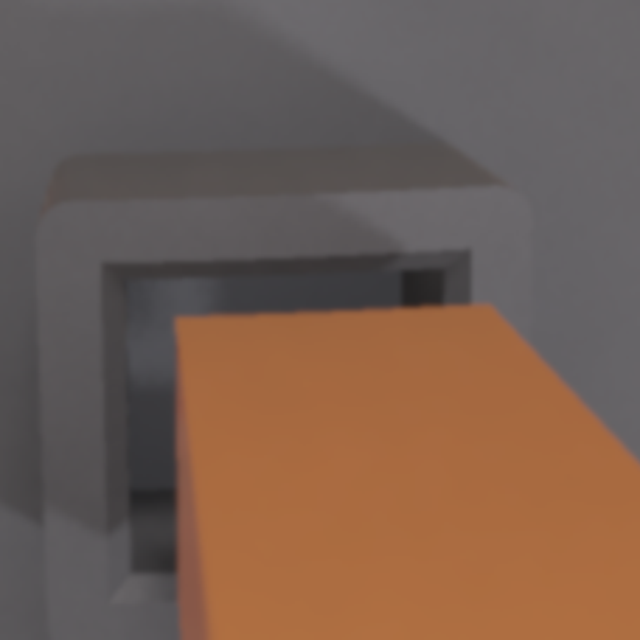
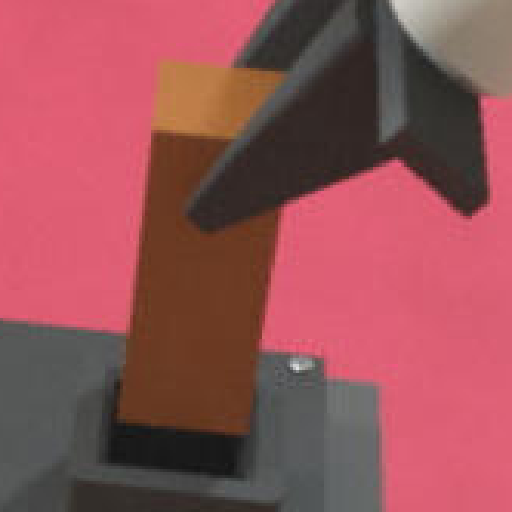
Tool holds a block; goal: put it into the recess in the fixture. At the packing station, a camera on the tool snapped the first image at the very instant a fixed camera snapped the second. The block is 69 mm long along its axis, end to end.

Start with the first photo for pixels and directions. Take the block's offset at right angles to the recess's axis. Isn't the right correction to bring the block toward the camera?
Yes
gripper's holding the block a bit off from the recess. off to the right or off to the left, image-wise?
to the right
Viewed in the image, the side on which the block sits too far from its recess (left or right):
Right
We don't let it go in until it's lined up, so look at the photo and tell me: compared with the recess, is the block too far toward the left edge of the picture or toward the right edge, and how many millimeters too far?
Toward the right edge, 3 mm
